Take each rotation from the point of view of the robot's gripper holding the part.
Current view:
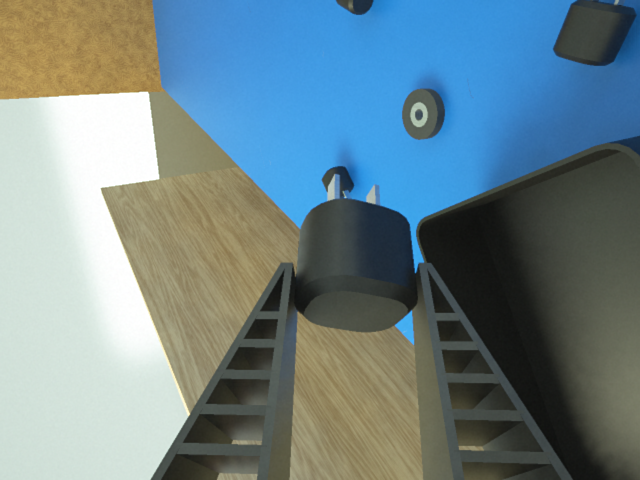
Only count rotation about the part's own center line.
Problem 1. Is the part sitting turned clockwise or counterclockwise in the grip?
clockwise
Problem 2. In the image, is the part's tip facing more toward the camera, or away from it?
away
